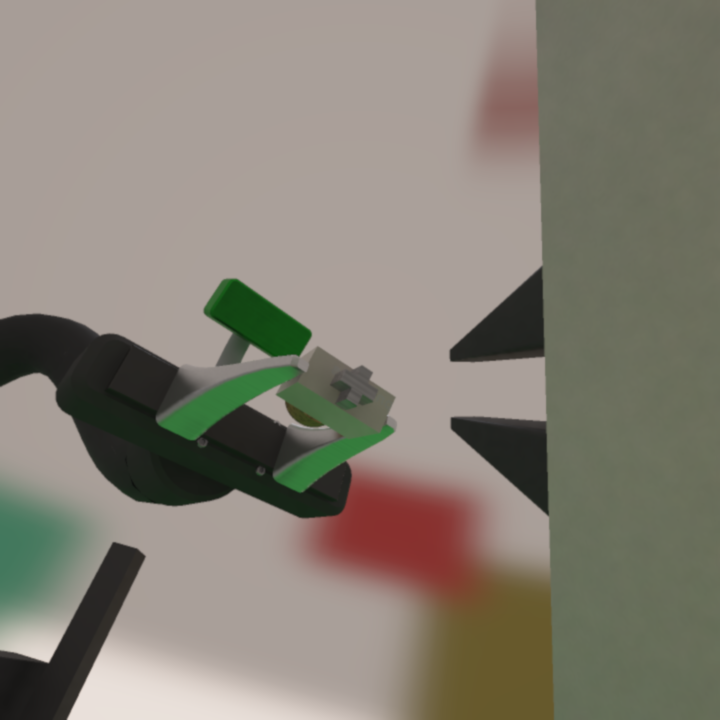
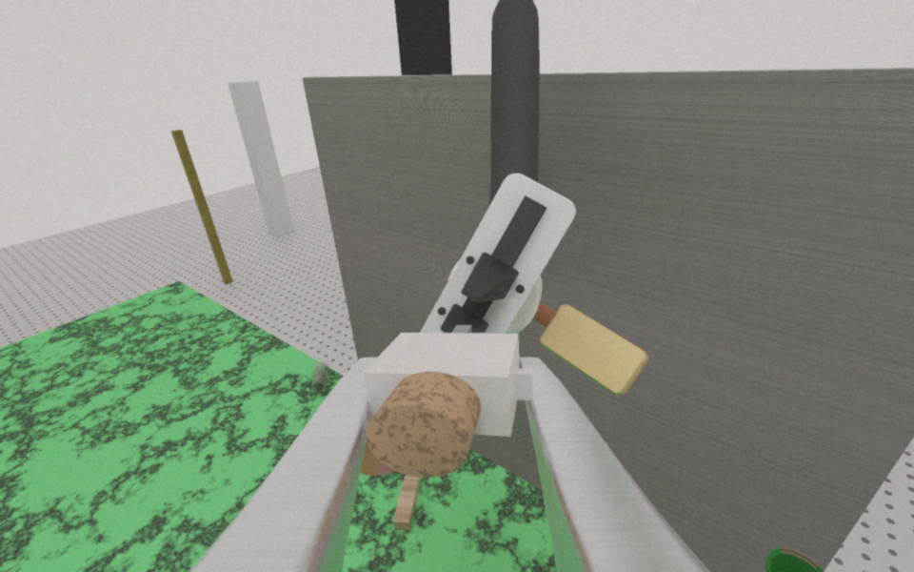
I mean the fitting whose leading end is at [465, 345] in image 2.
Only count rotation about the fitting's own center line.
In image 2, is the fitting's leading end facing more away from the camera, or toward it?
Away
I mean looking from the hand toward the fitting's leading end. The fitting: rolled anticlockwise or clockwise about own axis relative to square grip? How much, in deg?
Anticlockwise, 5°
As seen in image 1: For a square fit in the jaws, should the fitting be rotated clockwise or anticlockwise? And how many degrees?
Anticlockwise, 5°
